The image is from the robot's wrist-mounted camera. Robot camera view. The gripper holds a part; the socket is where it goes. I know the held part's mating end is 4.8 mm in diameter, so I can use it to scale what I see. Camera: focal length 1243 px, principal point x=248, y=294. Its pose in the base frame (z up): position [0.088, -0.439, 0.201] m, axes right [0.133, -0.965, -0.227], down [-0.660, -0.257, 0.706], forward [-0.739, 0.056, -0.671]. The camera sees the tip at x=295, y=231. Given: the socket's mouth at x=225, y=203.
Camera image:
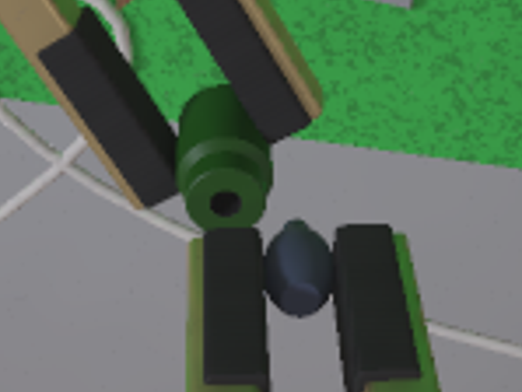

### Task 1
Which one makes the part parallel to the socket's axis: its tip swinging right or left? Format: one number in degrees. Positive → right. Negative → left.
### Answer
-1
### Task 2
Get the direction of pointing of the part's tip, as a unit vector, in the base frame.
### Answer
[-0.36, 0.16, -0.92]
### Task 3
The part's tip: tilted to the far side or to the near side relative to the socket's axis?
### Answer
Far side
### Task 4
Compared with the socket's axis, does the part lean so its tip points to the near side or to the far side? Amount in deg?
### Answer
Far side, 13 degrees
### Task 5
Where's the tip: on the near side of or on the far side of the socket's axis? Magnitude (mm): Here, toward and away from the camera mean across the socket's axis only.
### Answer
Far side, 1 mm
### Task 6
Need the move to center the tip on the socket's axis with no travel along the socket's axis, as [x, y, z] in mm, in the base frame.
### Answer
[-1.4, 11.2, 2.9]
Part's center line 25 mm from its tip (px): x=300, y=299
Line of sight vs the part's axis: 24 degrees
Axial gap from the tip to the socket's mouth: 8 mm
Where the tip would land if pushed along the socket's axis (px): x=293, y=203
